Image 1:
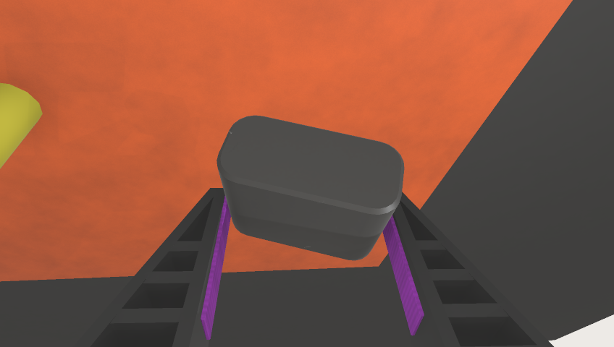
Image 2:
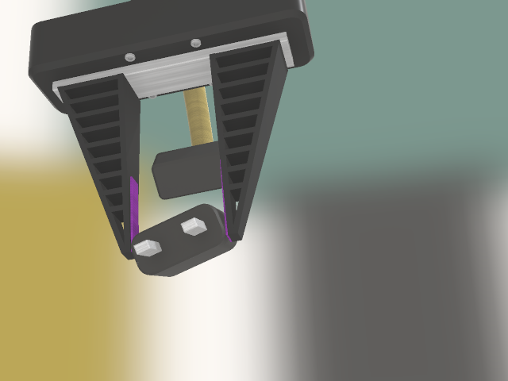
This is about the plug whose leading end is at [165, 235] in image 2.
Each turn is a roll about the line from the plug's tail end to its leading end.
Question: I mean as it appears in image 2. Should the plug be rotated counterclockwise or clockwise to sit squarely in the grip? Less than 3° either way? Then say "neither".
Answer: Clockwise
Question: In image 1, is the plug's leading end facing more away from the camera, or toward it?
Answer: Away
